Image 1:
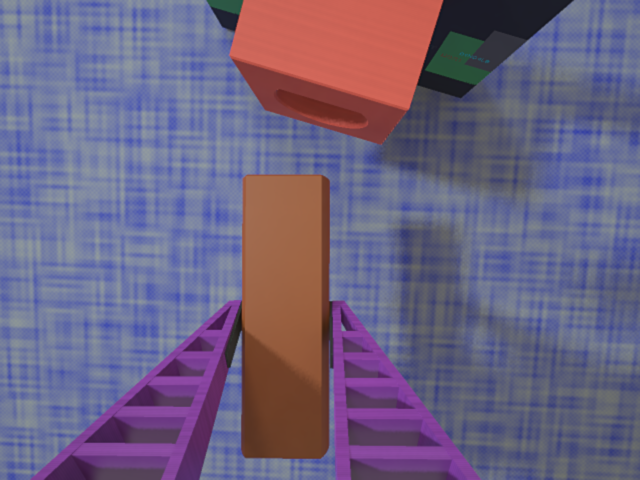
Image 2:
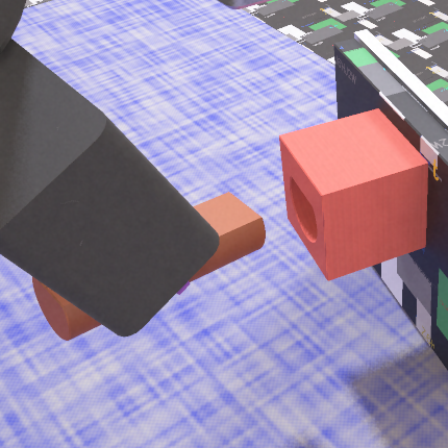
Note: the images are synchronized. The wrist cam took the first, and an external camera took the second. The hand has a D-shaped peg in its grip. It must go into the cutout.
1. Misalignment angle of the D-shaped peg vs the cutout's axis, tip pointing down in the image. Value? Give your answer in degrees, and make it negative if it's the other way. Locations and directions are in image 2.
-6
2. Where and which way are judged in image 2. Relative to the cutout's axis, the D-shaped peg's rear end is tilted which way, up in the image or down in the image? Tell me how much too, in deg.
Down, 6 degrees
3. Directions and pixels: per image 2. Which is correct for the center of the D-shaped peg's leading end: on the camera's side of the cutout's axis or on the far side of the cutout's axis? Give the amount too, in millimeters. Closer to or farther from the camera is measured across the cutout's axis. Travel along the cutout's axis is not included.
Far side, 3 mm
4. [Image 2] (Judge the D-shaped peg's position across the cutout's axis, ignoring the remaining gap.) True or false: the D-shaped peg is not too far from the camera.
False
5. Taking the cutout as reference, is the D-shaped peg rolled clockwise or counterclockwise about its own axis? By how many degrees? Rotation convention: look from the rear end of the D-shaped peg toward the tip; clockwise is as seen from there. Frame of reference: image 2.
0 degrees
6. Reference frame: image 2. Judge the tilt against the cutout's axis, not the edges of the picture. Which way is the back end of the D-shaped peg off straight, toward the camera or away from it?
Toward the camera, by 17°.
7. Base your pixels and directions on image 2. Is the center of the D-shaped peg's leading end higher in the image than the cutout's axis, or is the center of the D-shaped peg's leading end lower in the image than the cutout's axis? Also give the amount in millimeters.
Higher, 2 mm
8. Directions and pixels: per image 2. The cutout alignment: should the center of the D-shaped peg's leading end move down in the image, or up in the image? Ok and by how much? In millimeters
Down, 2 mm
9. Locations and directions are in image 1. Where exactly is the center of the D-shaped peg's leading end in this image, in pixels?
(286, 179)
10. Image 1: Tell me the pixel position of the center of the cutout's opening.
(321, 110)
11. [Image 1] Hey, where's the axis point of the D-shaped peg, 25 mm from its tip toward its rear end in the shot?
(286, 269)
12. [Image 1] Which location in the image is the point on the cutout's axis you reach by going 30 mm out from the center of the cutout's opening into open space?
(290, 215)
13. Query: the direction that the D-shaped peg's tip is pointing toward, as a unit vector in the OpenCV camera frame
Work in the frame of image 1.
[0.00, -1.00, 0.02]
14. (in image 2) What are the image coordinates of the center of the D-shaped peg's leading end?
(246, 218)
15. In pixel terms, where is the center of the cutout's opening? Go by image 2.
(302, 208)
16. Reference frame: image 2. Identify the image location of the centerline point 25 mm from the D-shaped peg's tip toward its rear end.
(186, 245)
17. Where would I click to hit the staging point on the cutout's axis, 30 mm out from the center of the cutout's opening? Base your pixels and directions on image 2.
(224, 232)
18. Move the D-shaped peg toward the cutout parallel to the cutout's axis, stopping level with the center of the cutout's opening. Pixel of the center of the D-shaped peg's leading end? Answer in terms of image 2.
(299, 202)
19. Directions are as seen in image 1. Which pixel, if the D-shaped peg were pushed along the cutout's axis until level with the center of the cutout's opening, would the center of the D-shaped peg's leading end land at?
(307, 106)
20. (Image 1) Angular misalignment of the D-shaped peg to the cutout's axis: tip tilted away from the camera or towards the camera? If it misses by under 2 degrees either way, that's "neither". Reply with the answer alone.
Away
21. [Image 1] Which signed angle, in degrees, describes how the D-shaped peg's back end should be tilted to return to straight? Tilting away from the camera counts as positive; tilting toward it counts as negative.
+8°
